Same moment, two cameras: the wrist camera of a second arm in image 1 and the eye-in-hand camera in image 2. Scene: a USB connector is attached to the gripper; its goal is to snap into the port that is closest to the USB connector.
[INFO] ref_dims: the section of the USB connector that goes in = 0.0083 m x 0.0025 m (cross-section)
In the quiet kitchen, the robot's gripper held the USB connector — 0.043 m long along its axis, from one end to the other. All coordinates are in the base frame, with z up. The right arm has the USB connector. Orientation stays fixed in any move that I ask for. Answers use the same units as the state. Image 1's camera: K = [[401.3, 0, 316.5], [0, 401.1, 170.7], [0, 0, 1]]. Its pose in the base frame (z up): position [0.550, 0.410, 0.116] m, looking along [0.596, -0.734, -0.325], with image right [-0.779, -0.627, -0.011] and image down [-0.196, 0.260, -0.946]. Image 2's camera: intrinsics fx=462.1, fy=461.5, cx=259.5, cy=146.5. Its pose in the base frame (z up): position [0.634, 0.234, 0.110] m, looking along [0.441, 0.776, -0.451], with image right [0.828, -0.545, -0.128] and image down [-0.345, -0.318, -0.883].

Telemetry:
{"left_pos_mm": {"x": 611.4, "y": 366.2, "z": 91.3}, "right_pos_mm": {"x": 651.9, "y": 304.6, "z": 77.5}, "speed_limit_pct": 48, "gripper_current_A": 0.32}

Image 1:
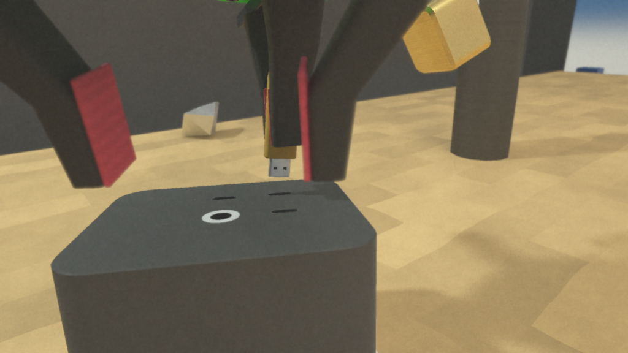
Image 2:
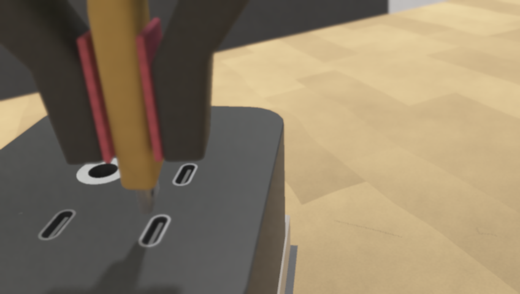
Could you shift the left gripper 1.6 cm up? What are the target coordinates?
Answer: {"x": 611.4, "y": 366.2, "z": 107.3}
